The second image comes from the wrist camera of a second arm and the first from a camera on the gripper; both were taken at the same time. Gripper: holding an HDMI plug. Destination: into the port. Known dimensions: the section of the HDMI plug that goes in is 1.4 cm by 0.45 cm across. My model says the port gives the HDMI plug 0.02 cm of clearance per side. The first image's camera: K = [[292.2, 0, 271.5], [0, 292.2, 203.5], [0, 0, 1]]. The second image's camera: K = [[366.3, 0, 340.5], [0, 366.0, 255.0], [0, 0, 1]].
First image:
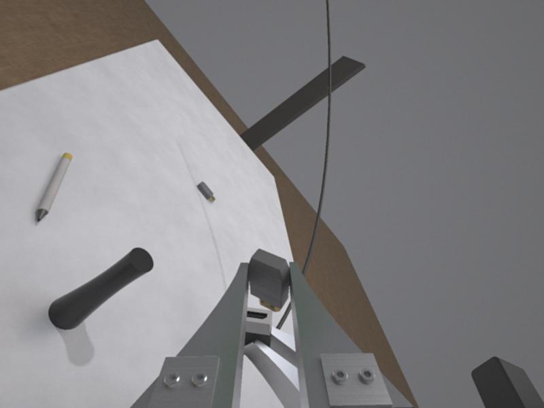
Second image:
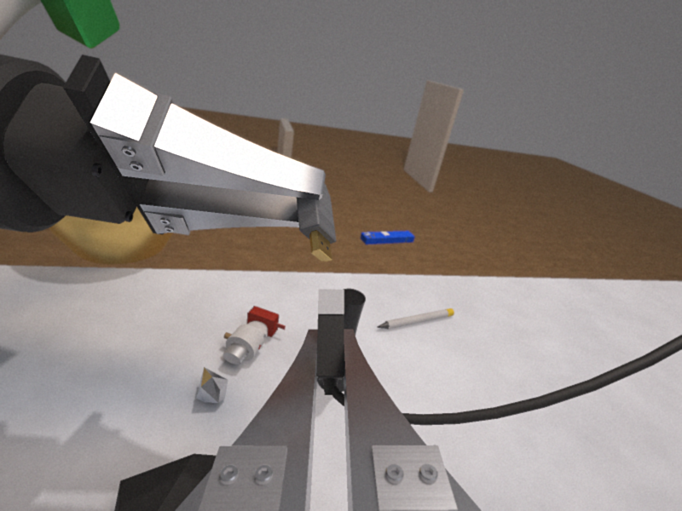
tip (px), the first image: (269, 305)
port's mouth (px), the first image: (255, 315)
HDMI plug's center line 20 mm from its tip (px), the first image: (269, 282)
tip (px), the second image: (321, 256)
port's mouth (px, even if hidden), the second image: (331, 295)
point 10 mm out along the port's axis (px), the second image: (331, 273)
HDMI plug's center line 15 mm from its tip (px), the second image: (317, 224)
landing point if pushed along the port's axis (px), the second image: (320, 290)
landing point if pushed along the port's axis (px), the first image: (268, 323)

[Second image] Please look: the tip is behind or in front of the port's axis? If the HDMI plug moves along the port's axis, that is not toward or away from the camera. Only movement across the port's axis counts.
in front

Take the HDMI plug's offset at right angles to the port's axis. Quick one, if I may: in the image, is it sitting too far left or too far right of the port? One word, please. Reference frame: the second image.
left

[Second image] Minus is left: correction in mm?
4.5 mm

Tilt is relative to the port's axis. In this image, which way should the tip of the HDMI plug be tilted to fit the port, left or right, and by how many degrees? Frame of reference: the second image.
Left, 7 degrees

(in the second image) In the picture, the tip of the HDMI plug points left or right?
right

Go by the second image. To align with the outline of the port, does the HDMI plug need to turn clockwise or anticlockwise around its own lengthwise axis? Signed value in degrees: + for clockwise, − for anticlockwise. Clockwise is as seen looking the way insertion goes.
-22

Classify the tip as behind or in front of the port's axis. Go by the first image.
in front

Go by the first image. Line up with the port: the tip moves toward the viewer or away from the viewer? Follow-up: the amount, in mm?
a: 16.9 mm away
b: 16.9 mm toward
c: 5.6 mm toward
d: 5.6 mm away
d
